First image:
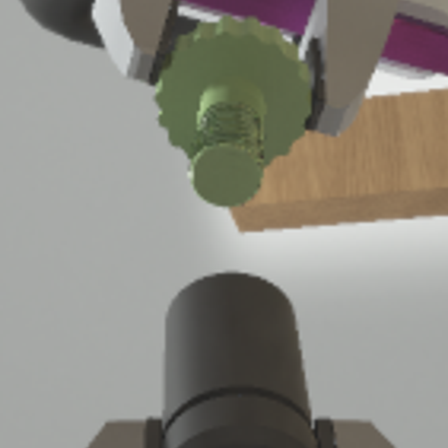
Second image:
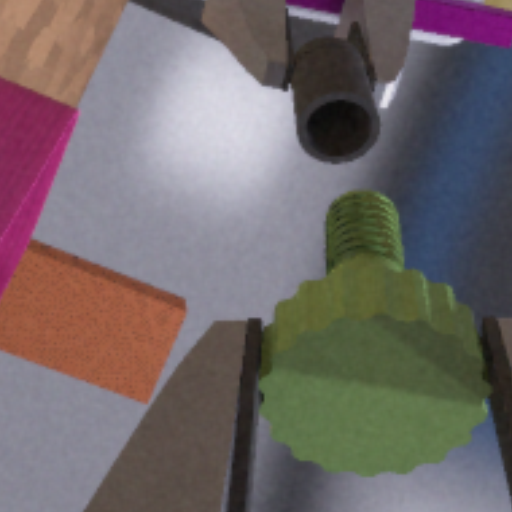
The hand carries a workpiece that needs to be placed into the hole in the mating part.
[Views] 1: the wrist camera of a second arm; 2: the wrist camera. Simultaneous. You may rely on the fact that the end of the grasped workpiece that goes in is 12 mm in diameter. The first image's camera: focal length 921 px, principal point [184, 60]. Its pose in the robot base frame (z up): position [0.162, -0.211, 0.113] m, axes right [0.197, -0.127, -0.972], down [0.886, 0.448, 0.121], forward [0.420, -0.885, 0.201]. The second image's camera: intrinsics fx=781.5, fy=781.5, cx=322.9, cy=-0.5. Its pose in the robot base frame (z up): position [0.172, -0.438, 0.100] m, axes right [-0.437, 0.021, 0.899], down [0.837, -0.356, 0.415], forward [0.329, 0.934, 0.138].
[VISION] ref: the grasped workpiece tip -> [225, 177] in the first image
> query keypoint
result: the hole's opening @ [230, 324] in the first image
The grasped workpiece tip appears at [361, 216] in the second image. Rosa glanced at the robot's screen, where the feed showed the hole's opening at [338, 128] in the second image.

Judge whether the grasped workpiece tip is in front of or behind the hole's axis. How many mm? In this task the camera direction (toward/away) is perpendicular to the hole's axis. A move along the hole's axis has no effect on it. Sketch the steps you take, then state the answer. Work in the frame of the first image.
The first image: tip at [225, 177], hole at [230, 324]
The second image: tip at [361, 216], hole at [338, 128]
Let g be the gap along the axis, d the offset away from the first image's camera, and s the offset to the right in the first image
s ≈ 0.8 mm
In the first image it looks 22.2 mm out along the axis: 0.66 g - 0.75 d = 22.2
In the second image it looks 14.5 mm out along the axis: 0.56 g + 0.72 d - 0.41 s = 14.5
Solving: g = 30.3 mm, d = -3.0 mm
So: In front, 3.0 mm
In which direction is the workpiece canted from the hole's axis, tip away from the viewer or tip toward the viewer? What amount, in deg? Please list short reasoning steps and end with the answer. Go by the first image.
Tip at [225, 177]
30 mm back along its center line: [233, 94]
If it were straight, that would be at [219, 90]
The difference has a component of 5.3 px away from the viewer
At about 4.75 px/mm, that's 5.3 / 4.75 = 1.1 mm
Its back end leans asin(1.1 / 30) = 2° that way, so its tip points toward the viewer
So: Toward, 2 degrees
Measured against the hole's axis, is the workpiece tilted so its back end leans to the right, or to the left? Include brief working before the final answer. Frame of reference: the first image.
Tip at [225, 177]
30 mm back along its center line: [233, 94]
If it were straight, that would be at [219, 90]
The difference has a component of 14.0 px to the right
At about 5.36 px/mm, that's 14.0 / 5.36 = 2.6 mm
Its back end leans asin(2.6 / 30) = 5° that way, so its tip points to the left
So: Right
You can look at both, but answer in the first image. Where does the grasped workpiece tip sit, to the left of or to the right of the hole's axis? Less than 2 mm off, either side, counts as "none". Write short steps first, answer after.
Tip at [225, 177], hole at [230, 324]
Gap along the axis ≈ 30.2 mm
Pushed straight in, it lands at [235, 306]
Its miss has a component of 6.2 px to the right
Scale that way ≈ 7.8 px/mm
Offset = 6.2 / 7.8 = 0.8 mm
So: none
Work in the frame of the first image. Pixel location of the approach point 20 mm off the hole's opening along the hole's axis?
[224, 231]
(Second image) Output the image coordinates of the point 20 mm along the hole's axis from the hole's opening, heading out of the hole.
[351, 192]
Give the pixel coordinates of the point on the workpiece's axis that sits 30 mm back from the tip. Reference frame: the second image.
[372, 374]
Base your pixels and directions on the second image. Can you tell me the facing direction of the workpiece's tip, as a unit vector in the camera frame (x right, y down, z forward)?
[0.00, -0.41, 0.91]
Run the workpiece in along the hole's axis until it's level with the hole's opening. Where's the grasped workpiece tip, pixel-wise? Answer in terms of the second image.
[339, 115]
